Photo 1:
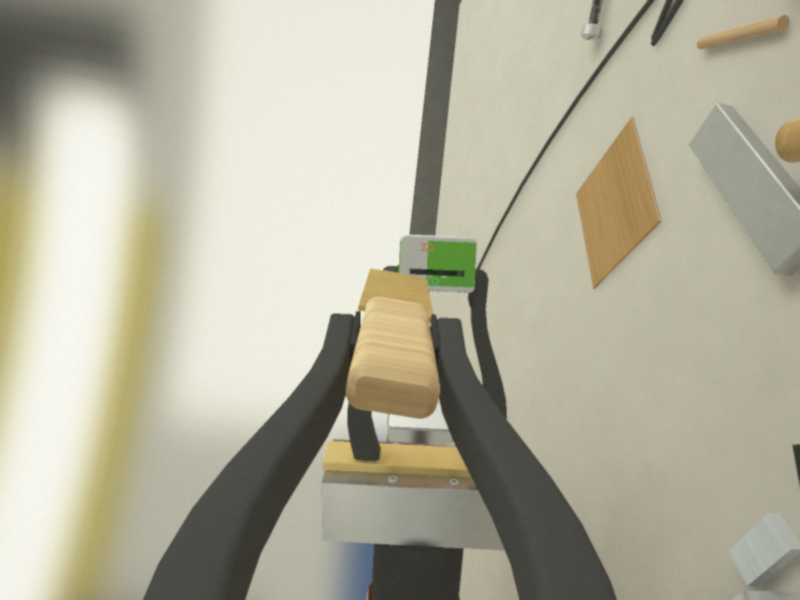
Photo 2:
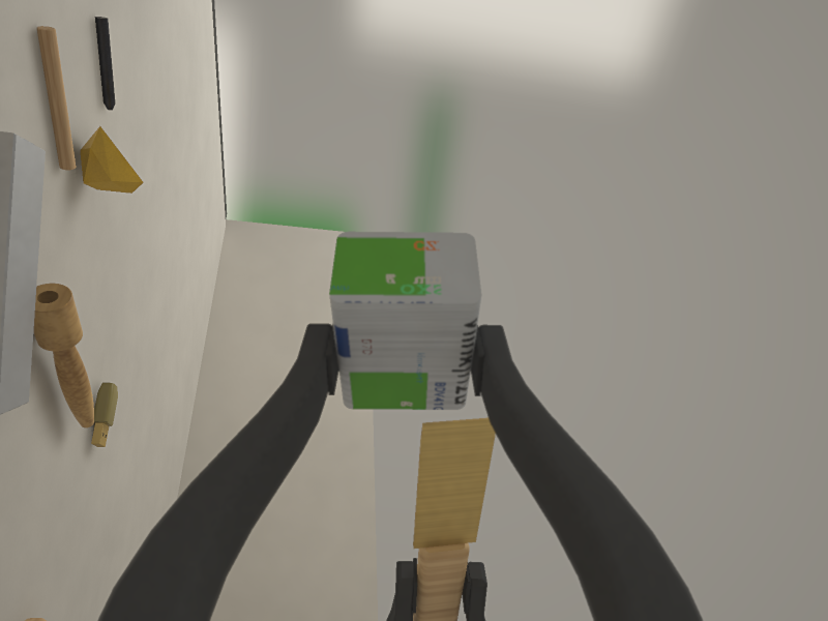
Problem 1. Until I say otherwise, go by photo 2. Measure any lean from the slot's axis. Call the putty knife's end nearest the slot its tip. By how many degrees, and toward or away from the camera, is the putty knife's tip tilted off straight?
11 degrees, away from the camera.
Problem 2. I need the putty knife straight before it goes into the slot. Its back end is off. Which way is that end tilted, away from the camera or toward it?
Toward the camera.
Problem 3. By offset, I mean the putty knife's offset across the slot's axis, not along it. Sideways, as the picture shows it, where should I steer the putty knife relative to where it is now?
Further left
